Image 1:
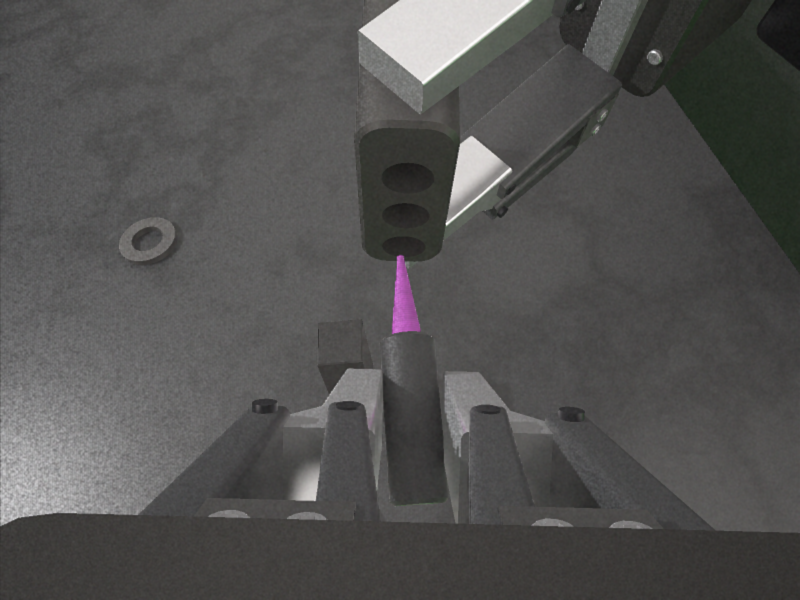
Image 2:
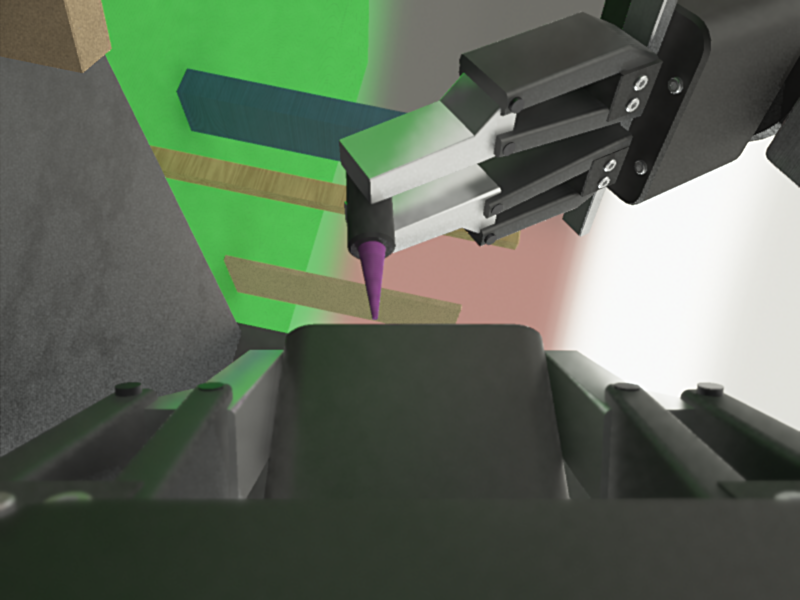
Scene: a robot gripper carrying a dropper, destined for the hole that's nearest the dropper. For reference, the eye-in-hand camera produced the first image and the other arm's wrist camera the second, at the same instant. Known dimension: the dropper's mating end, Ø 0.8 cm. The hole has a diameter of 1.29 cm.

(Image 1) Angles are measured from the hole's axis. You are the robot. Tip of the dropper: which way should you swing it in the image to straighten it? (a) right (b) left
a
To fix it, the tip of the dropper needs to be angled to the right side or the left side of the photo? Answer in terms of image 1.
It needs to be angled to the right side.
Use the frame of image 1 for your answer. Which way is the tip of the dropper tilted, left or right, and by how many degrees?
Left, 5 degrees
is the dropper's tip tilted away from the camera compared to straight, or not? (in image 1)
no
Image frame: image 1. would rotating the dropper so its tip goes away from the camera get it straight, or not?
yes
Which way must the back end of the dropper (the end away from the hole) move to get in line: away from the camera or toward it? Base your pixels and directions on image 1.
Toward it
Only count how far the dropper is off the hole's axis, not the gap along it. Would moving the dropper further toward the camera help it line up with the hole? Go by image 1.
Yes
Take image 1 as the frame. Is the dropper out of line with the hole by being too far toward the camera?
No
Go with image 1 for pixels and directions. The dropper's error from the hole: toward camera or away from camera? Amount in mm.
Away from camera, 5.6 mm.
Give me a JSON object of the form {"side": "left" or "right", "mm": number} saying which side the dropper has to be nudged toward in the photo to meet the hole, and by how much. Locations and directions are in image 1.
{"side": "right", "mm": 1.1}
